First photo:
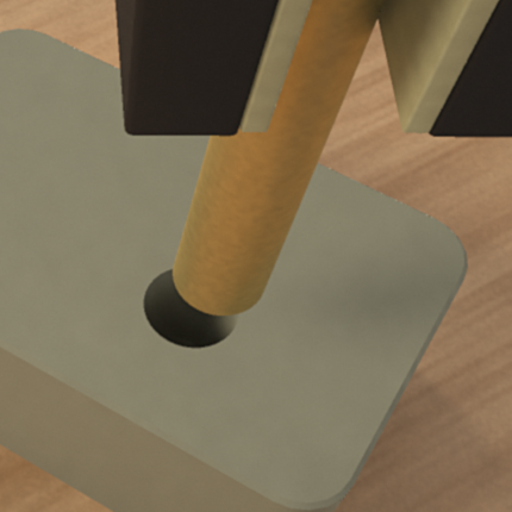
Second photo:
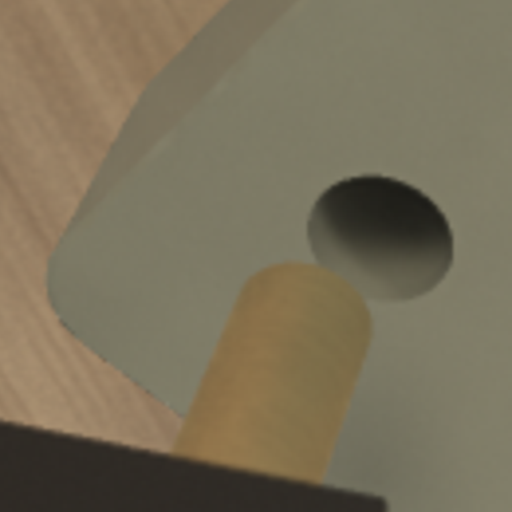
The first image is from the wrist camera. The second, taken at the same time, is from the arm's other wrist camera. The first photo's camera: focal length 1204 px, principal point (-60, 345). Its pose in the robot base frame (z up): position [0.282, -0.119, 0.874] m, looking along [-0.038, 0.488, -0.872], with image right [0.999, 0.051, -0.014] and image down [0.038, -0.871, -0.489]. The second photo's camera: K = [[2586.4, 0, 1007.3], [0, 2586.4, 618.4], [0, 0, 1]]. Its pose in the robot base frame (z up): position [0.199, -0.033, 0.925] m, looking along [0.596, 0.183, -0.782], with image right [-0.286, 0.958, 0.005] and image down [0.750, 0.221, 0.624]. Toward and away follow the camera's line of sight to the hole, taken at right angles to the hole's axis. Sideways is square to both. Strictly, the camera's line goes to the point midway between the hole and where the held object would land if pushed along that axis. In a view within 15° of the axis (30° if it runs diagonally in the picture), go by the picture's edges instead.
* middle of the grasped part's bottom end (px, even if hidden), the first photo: (218, 279)
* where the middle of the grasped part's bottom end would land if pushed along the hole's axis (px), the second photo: (336, 238)
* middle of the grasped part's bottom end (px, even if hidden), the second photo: (306, 316)
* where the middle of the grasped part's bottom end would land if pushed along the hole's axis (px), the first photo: (199, 331)
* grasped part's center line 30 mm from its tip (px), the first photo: (287, 80)
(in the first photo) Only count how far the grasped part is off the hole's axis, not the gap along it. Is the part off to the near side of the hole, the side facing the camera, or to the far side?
near
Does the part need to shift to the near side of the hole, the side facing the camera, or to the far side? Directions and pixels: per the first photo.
far
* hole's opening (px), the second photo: (380, 239)
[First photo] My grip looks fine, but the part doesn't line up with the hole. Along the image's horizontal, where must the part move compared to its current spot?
To the left of it.
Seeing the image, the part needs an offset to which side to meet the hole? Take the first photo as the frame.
The left
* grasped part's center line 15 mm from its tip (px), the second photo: (258, 438)
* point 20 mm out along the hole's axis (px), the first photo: (225, 200)
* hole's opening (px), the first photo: (191, 306)
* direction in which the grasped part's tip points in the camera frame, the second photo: [-0.01, -0.62, 0.78]
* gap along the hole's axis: 10.8 mm
